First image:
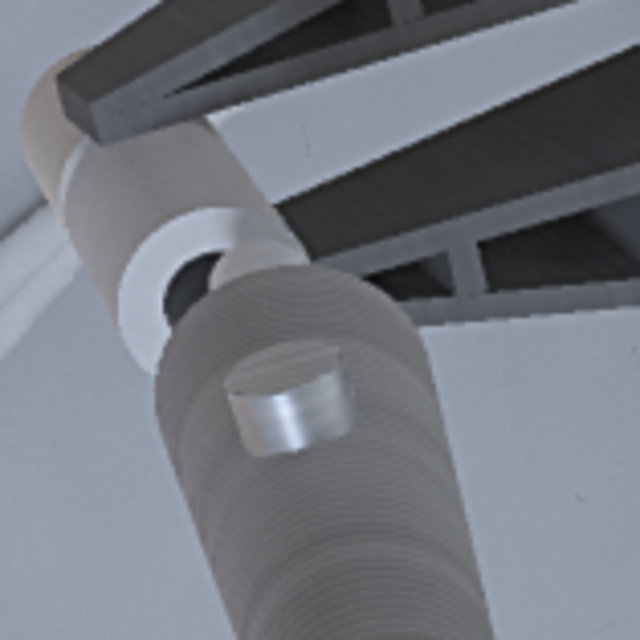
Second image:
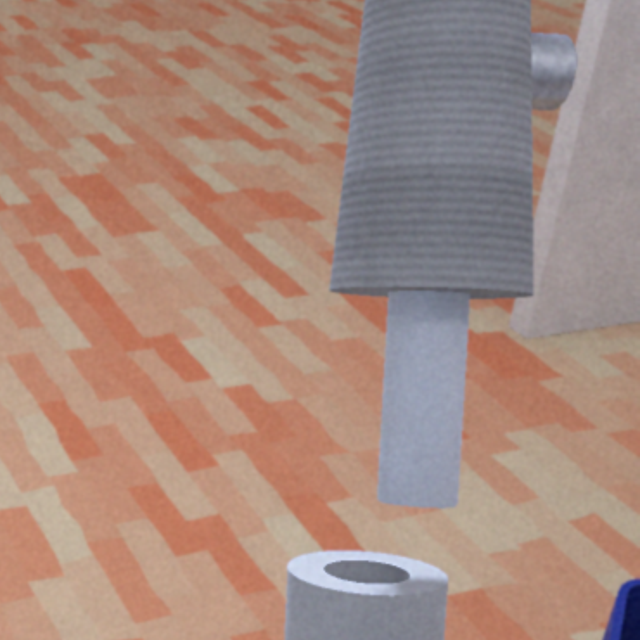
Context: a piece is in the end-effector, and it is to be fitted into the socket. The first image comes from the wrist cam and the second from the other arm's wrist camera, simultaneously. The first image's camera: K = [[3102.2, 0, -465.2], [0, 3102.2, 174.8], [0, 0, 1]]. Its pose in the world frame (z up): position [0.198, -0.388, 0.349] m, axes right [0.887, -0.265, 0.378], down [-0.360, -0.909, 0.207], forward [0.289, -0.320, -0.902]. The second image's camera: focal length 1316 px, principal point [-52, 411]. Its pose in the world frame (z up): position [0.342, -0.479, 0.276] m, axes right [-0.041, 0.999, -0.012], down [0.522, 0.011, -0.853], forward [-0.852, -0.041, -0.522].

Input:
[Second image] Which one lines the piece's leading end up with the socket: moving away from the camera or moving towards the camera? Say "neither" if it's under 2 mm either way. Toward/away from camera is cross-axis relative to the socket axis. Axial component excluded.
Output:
neither
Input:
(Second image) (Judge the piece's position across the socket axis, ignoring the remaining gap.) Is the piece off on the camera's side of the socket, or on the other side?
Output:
the camera's side
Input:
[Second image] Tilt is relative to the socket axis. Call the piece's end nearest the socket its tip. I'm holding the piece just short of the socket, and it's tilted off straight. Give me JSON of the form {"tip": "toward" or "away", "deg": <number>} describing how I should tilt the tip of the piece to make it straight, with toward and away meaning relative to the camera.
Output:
{"tip": "away", "deg": 7.9}
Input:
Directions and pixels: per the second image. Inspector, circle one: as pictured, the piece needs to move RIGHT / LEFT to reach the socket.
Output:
Left
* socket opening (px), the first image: [216, 300]
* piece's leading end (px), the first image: [260, 284]
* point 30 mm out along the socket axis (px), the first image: [383, 563]
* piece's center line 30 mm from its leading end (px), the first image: [340, 553]
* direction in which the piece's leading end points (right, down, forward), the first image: [0.11, -0.33, 0.94]
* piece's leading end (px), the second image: [416, 503]
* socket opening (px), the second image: [366, 571]
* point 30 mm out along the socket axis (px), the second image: [392, 109]
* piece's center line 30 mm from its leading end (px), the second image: [443, 34]
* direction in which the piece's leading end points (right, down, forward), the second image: [-0.04, 1.00, 0.04]
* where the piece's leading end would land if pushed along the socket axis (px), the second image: [412, 578]
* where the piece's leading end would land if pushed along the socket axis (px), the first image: [235, 248]
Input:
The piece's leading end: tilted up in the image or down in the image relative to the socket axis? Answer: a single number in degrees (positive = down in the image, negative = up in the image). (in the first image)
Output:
0.0
